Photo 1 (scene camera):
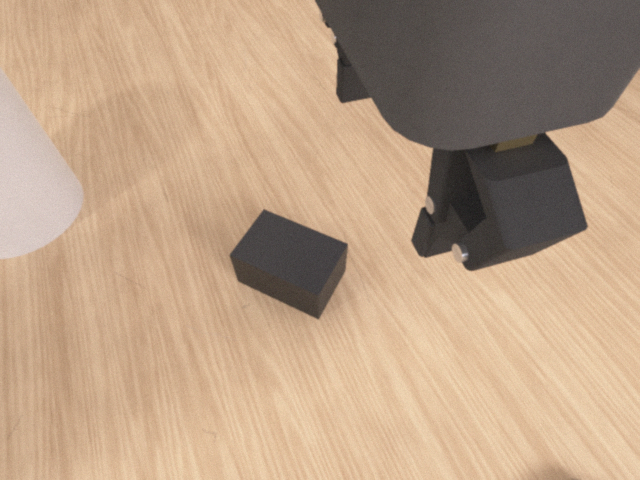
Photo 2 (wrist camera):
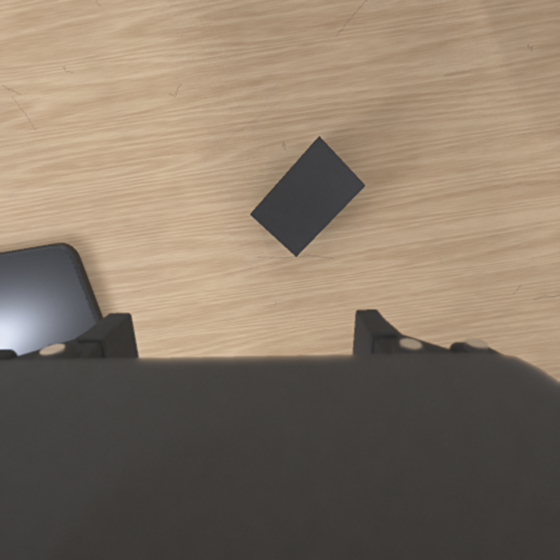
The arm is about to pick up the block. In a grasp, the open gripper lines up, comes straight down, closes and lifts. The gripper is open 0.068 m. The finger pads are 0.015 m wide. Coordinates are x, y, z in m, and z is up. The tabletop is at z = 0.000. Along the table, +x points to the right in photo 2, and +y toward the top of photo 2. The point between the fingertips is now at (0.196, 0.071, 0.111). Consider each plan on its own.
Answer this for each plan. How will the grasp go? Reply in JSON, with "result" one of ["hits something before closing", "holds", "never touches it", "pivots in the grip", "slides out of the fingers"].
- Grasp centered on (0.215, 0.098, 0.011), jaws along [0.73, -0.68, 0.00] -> {"result": "holds"}
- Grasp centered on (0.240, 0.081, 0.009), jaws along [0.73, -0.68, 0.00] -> {"result": "hits something before closing"}
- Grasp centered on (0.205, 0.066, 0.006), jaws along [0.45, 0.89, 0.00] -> {"result": "hits something before closing"}
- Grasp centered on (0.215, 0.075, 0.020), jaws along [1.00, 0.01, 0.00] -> {"result": "slides out of the fingers"}
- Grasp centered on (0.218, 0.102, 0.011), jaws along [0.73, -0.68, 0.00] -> {"result": "holds"}
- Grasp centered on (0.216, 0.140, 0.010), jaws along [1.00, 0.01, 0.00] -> {"result": "slides out of the fingers"}
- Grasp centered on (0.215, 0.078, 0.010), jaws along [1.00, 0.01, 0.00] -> {"result": "slides out of the fingers"}
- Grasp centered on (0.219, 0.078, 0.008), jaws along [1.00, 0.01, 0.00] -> {"result": "slides out of the fingers"}
